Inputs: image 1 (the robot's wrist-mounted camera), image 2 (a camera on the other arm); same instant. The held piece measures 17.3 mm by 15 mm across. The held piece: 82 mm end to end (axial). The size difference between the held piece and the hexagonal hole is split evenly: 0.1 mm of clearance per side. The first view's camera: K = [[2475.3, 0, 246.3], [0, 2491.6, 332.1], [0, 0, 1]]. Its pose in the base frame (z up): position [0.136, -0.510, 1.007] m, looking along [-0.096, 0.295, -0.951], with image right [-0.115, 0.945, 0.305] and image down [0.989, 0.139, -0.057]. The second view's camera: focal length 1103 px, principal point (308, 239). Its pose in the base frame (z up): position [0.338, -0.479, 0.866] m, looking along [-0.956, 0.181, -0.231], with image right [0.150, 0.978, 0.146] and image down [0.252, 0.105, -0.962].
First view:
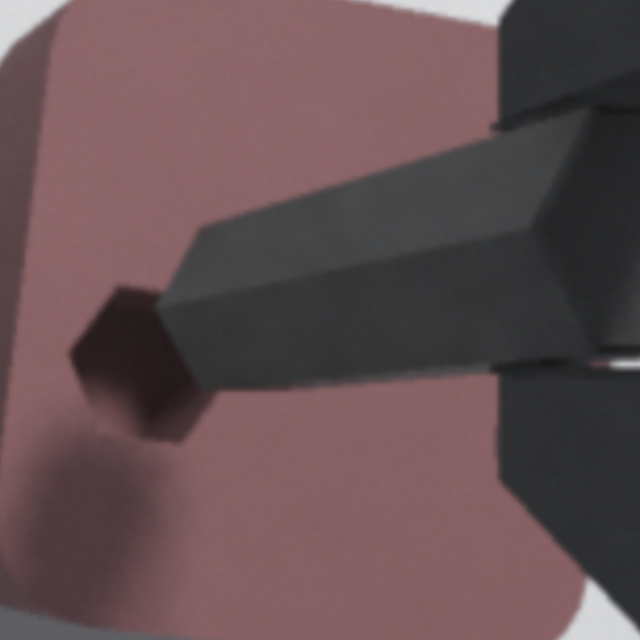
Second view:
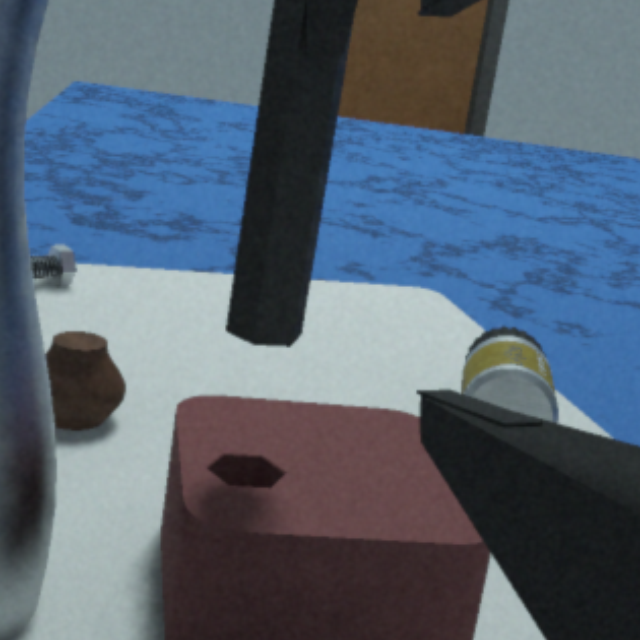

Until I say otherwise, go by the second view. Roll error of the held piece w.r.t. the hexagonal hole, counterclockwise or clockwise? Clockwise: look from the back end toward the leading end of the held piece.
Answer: counterclockwise
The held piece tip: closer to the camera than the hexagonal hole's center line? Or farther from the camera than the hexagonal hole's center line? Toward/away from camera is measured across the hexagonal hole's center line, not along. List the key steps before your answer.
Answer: The second view: leading end at (263, 334), hexagonal hole at (246, 470)
The first view: leading end at (243, 309), hexagonal hole at (150, 365)
Let g be the gap along the axis, d the offset away from the second view's camera, and s the offset to the right in the second view
s ≈ -0.5 mm
In the second view it looks 29.1 mm out along the axis: 0.9 g + 0.43 d = 29.1
In the first view it looks -3.7 mm across the axis (down is positive): -0.9 d + 0.44 s = -3.7
Solving: g = 30.5 mm, d = 3.9 mm
Final answer: farther
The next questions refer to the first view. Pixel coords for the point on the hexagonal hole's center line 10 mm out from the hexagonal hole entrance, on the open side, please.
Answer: (176, 361)
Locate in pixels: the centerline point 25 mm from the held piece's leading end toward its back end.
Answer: (338, 291)
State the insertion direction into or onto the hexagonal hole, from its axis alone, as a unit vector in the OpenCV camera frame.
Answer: [-0.30, 0.06, 0.95]
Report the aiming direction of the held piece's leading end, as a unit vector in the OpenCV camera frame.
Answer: [-0.31, 0.05, 0.95]
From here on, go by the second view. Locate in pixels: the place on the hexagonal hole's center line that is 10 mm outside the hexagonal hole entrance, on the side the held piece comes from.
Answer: (252, 428)
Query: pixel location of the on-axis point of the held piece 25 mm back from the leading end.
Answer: (280, 223)
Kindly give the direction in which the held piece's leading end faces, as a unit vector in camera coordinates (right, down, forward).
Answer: [-0.16, 0.96, 0.23]
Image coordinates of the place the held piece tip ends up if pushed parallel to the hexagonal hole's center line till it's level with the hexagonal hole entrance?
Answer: (245, 462)
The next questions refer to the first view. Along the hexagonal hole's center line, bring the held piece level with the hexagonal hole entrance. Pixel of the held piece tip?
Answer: (155, 328)
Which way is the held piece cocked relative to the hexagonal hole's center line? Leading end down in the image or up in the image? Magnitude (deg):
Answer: 0°
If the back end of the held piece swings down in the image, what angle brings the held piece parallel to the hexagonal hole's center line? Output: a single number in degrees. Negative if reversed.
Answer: 0
